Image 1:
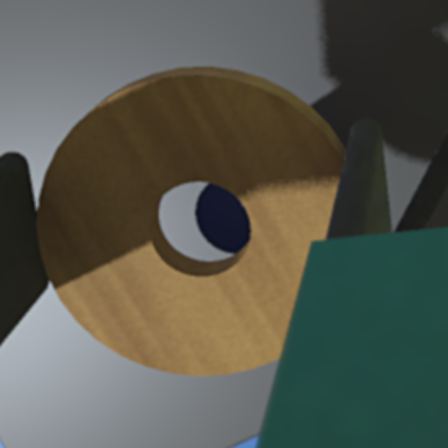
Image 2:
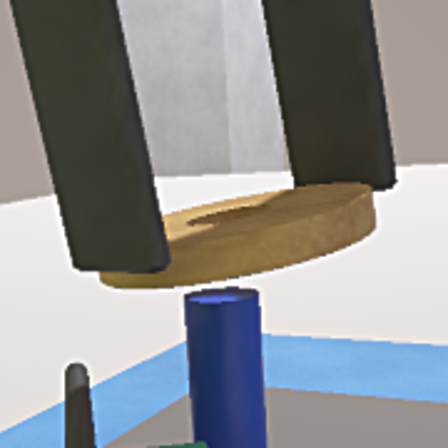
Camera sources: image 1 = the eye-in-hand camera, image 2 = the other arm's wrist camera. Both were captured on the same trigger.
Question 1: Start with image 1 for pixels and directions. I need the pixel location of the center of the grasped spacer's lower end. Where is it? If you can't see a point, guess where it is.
(208, 215)
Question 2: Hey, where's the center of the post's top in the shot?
(235, 214)
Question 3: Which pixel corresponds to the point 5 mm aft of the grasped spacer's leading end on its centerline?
(201, 228)
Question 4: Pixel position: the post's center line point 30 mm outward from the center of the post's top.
(159, 287)
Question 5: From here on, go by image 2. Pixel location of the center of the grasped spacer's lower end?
(235, 251)
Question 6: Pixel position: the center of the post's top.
(221, 294)
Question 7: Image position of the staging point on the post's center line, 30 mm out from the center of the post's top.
(209, 88)
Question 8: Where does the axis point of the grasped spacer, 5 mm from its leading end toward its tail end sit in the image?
(228, 218)
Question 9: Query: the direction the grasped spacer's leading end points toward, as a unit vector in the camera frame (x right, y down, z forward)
[0.21, 0.95, 0.23]
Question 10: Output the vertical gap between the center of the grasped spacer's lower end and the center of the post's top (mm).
6.4 mm
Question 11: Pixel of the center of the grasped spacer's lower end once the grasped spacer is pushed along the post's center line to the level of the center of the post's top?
(237, 293)
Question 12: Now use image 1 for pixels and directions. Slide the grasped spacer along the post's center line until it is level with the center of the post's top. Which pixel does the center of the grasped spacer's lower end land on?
(222, 202)
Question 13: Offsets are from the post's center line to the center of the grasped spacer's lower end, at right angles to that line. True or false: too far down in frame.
False
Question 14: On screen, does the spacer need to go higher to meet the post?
No
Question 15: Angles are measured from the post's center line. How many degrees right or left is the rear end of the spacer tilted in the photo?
7° right.
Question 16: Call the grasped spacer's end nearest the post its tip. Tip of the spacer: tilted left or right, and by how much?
Left by 7°
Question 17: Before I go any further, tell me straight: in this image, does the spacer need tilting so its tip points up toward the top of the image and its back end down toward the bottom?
No
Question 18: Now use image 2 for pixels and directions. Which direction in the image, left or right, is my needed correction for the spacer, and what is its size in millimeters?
Left, 2.4 mm
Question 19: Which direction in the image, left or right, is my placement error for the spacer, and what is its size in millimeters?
Right, 2.4 mm
